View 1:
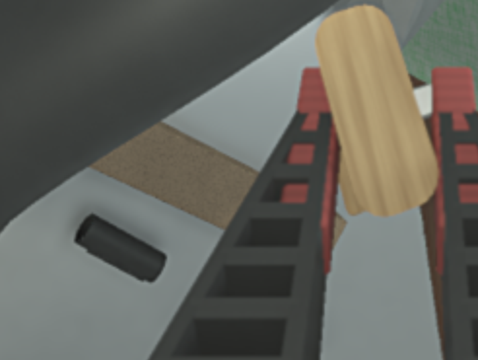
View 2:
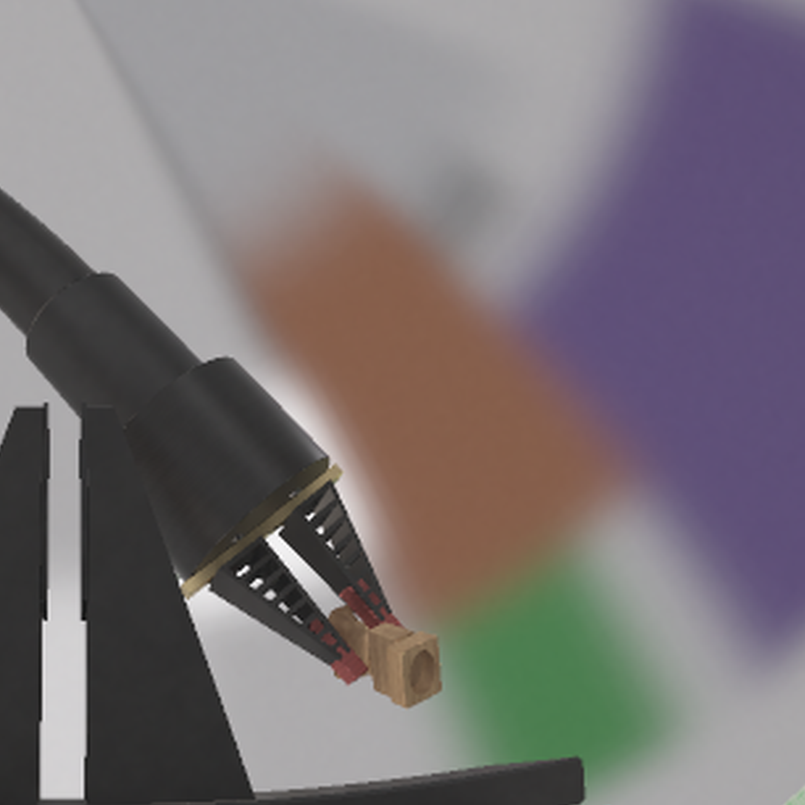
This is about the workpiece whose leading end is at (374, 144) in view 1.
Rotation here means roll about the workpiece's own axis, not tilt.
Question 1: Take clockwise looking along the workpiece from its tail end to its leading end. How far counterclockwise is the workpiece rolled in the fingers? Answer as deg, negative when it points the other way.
19
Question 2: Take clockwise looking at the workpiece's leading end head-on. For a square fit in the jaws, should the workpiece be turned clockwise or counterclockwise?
counterclockwise
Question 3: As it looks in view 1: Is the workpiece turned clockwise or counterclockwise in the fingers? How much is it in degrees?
19 degrees counterclockwise
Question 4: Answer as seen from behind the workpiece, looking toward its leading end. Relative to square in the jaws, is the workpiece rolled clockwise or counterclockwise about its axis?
counterclockwise
